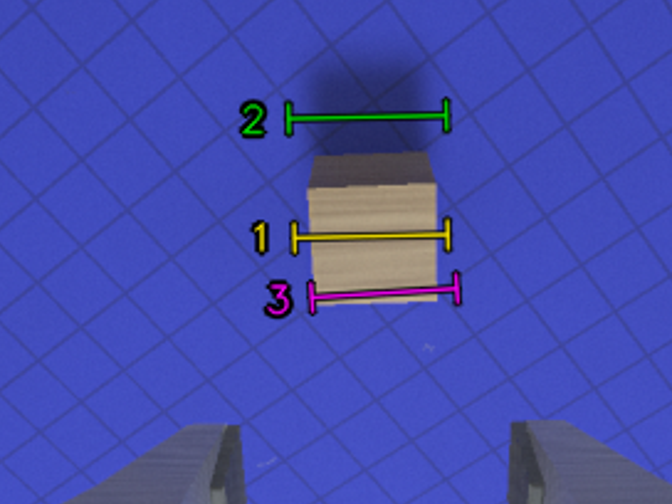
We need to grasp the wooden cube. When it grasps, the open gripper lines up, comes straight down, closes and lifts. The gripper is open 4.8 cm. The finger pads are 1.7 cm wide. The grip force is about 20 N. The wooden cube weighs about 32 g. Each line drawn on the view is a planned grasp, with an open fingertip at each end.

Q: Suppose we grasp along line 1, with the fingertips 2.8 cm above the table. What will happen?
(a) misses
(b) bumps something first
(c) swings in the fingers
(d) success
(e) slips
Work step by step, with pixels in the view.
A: Open fingertips: (294, 237) and (447, 234)
Way in: clear.
The fingers overlap it by 1.0 cm from their tips.
Width at the pads: 3.7 cm
Once gripped, the pads press on it head-on.
Weight: about 32 g
Center of mass: (373, 225), 0.1 cm horizontally from the middle of where it's gripped
The pads can hold that.
Answer: d
